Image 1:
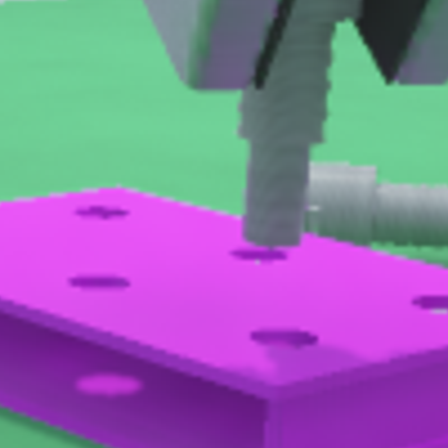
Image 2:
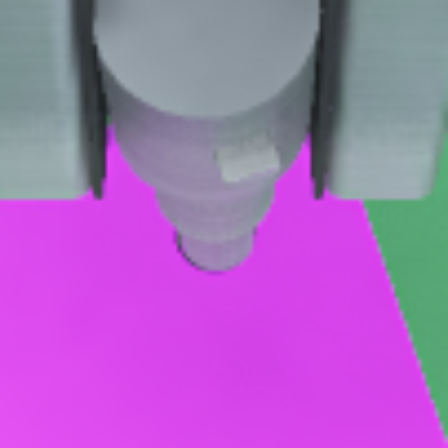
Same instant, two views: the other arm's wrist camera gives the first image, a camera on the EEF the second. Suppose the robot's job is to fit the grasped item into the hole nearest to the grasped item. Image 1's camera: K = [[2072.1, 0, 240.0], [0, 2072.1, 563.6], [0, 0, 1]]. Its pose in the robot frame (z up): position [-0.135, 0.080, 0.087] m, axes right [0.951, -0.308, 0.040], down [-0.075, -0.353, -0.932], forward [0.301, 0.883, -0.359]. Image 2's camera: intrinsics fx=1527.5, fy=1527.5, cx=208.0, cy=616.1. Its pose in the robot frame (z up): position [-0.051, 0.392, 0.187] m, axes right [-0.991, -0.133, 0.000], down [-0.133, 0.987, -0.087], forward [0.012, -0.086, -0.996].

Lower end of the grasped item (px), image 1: x=271, y=241
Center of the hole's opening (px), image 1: x=283, y=337
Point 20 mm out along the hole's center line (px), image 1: x=291, y=187
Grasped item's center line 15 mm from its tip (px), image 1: x=281, y=128
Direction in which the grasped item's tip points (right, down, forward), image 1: [-0.08, 0.92, 0.38]
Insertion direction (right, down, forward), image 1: [-0.04, 0.93, 0.36]
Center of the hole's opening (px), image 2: x=215, y=232
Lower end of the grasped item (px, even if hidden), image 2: x=217, y=235
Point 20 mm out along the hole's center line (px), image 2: x=216, y=166
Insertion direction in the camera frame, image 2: [0.00, 0.09, 1.00]
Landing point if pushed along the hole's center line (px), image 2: x=216, y=270
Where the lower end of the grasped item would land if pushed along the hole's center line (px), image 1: x=267, y=329

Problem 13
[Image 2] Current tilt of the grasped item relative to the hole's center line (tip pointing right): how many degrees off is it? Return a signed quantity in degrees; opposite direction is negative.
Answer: 1.5

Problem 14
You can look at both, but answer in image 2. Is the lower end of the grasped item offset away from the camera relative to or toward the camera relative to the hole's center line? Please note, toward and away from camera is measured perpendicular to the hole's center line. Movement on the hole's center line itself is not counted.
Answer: Toward

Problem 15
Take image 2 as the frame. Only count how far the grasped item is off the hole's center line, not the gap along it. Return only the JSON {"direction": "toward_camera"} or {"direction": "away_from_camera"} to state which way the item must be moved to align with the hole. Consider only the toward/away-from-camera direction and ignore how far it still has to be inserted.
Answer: {"direction": "away_from_camera"}

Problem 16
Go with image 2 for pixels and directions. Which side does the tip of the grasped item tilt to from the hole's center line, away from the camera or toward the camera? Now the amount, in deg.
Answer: 1.9 degrees toward
